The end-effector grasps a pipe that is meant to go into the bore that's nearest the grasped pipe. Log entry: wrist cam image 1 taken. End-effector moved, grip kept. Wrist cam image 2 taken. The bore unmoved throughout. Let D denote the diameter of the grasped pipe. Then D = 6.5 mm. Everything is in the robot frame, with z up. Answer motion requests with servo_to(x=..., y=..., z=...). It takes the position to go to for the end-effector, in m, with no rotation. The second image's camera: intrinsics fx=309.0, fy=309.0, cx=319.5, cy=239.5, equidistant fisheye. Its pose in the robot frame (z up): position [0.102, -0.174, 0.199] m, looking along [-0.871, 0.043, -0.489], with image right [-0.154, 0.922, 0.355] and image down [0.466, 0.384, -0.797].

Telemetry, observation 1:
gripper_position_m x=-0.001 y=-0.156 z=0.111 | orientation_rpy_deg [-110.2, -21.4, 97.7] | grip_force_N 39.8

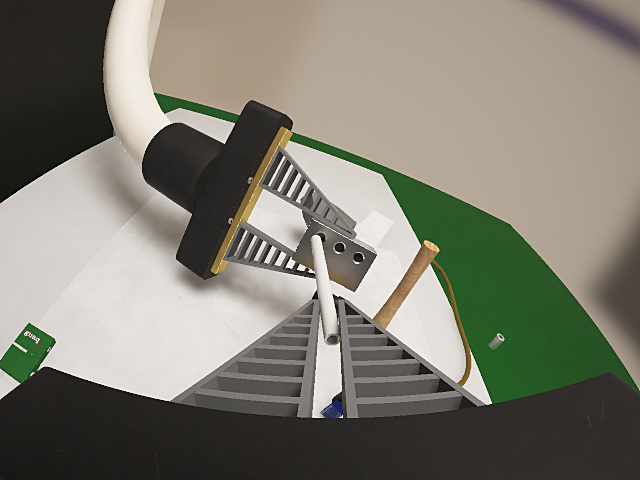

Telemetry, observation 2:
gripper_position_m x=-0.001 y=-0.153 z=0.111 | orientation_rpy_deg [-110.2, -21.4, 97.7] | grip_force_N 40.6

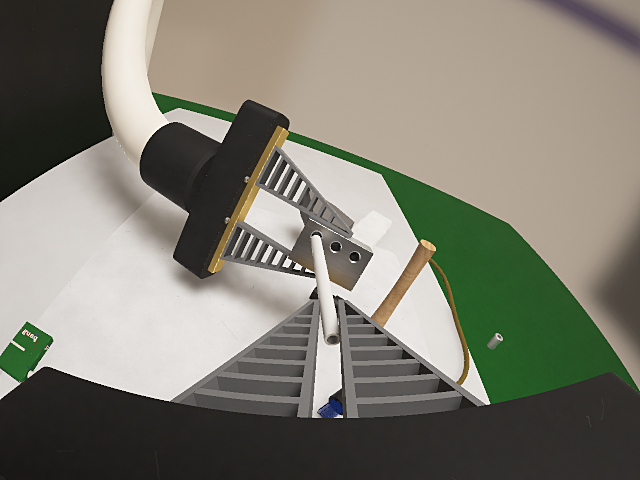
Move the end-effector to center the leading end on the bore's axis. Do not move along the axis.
servo_to(x=-0.001, y=-0.153, z=0.111)

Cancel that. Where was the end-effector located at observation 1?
x=-0.001 y=-0.156 z=0.111
